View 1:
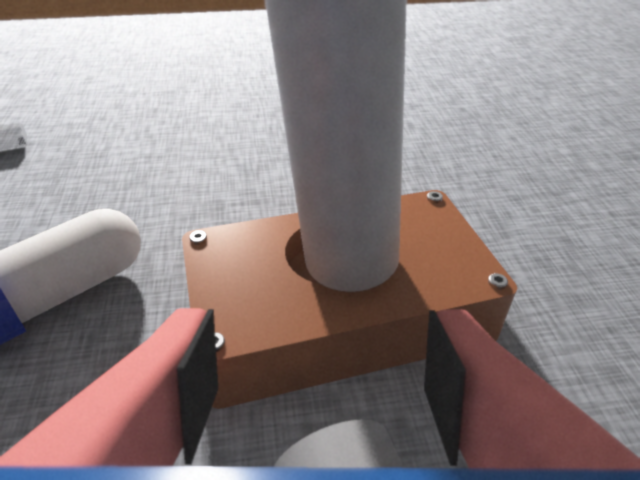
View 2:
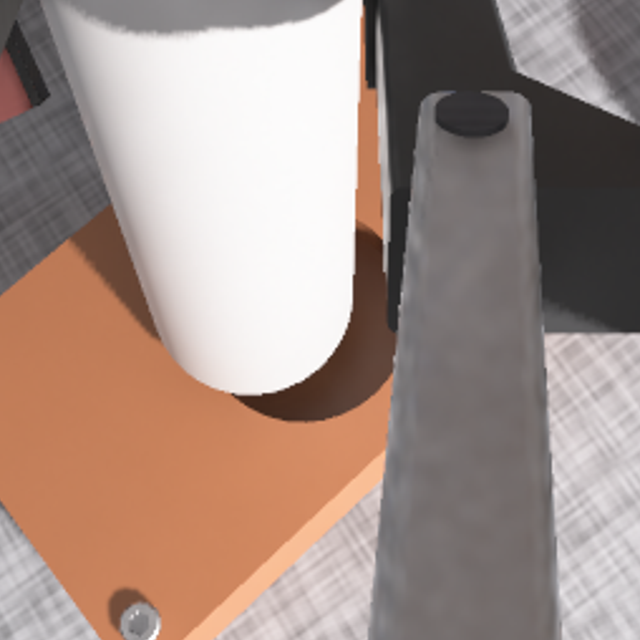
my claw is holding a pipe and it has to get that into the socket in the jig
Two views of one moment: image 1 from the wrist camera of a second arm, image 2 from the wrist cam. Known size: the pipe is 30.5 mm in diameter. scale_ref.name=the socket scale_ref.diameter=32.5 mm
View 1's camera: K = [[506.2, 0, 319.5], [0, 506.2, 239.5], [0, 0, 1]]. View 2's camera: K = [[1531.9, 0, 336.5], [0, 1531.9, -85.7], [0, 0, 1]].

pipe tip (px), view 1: [352, 255]

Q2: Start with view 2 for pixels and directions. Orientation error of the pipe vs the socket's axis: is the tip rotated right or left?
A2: left

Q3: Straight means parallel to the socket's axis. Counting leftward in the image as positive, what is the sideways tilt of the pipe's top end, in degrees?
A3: -4°
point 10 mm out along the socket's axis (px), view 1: [334, 227]
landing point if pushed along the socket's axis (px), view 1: [351, 261]

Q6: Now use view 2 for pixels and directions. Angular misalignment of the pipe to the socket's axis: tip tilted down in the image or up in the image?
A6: down

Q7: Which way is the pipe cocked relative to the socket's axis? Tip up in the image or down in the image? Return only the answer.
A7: down
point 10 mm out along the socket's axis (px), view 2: [298, 296]
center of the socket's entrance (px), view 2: [304, 311]
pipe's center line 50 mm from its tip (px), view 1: [343, 118]
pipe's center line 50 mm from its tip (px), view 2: [233, 169]
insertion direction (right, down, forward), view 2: [0.07, 0.45, 0.89]
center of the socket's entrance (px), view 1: [333, 250]

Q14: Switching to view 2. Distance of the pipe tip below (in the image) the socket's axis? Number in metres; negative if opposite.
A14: -0.002
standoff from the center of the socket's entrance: 0.003 m
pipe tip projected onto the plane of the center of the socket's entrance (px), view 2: [254, 296]
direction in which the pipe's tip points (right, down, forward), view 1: [0.09, 0.72, 0.69]
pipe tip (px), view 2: [252, 292]

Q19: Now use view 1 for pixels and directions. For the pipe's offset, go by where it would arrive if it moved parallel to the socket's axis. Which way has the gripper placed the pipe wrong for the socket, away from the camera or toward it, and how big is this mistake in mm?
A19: Toward the camera, 5 mm.

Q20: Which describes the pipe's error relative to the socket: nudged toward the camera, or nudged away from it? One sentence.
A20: It's nudged toward the camera.
